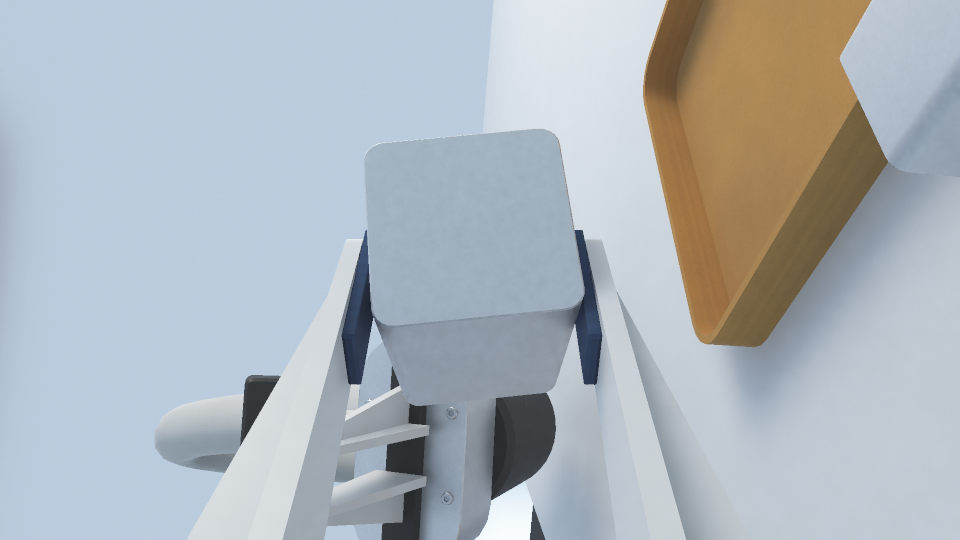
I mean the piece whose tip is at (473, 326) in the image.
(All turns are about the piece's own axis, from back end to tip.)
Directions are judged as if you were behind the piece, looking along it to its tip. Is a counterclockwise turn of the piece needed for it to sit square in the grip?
no
